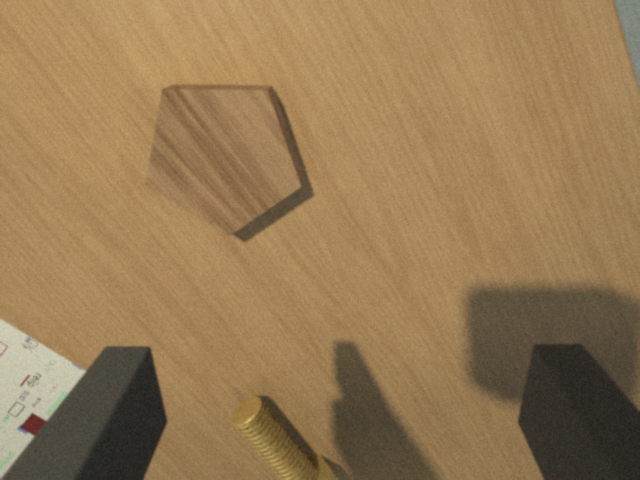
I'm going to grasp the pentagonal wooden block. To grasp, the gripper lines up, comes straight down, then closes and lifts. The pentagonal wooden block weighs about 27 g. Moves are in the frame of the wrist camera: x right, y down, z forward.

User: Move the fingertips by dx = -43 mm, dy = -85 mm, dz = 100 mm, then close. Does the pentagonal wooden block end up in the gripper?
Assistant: Yes

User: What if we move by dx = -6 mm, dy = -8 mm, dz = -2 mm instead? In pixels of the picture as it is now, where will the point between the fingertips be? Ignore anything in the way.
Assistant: (309, 346)

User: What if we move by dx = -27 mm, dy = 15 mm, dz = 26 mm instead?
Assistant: (230, 413)

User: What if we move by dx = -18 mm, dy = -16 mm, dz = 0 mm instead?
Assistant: (248, 308)

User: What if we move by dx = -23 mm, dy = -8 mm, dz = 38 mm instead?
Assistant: (252, 314)
